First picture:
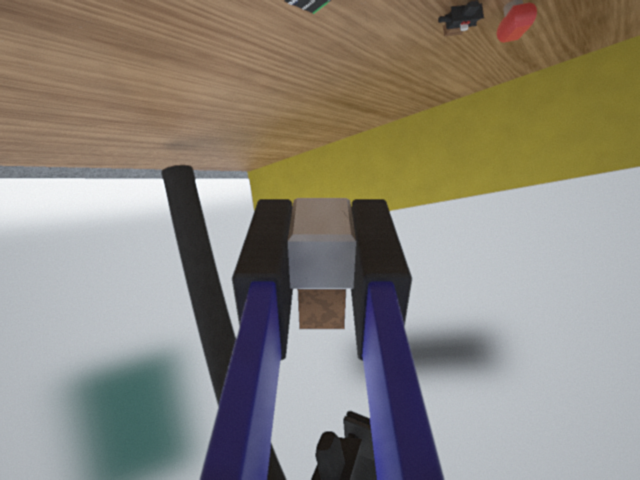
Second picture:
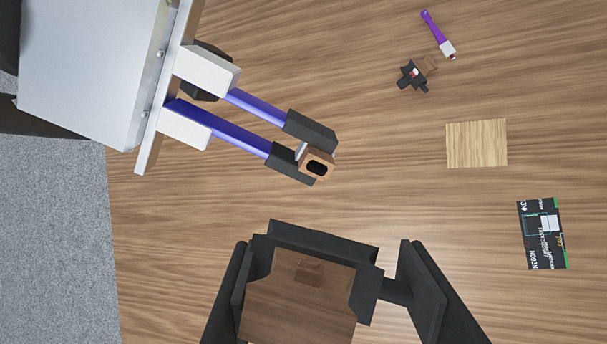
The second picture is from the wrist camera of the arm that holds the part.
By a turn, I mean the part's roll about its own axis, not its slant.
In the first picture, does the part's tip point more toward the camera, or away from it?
Toward

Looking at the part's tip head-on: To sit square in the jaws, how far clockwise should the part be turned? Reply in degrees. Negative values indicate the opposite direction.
12
